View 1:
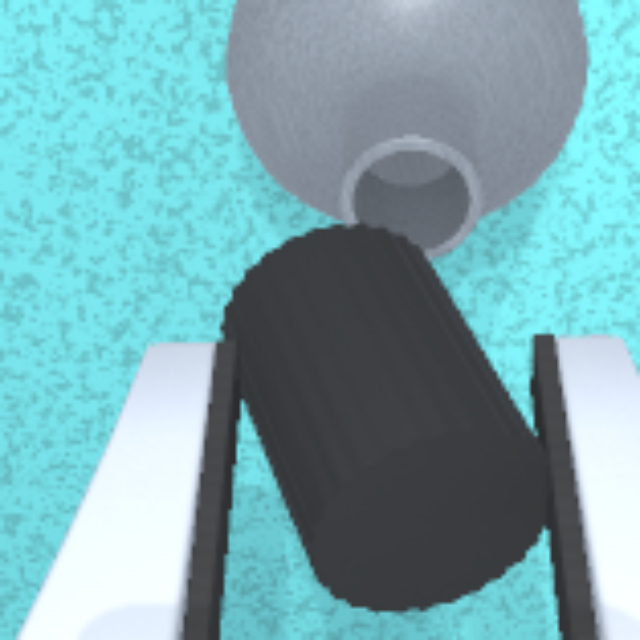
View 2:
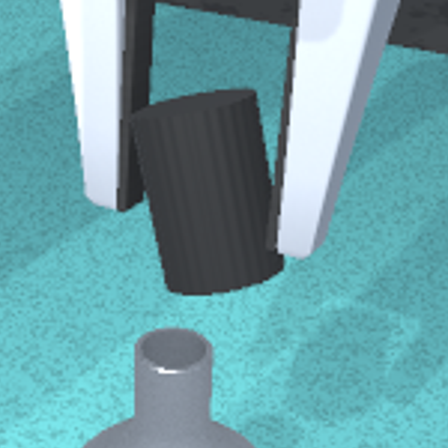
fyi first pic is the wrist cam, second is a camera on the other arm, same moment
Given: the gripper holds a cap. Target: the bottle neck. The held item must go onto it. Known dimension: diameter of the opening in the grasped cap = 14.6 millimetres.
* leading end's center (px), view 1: (330, 314)
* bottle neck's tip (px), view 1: (411, 202)
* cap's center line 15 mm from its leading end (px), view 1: (383, 419)
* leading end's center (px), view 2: (225, 275)
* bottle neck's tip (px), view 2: (173, 348)
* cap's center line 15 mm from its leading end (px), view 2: (208, 186)
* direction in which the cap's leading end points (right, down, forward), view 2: [0.18, 0.89, 0.42]
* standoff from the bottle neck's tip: 15 mm
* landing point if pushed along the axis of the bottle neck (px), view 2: (221, 349)
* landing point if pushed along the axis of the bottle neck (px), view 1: (335, 236)

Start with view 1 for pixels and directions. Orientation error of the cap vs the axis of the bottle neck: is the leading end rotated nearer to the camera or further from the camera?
nearer

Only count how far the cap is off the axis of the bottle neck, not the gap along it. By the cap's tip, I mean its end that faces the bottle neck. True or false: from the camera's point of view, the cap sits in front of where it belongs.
False

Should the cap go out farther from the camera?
No

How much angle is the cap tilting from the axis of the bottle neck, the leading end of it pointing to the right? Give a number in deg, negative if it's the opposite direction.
-18

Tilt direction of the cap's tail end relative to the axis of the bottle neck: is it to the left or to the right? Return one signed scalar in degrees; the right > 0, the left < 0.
+18
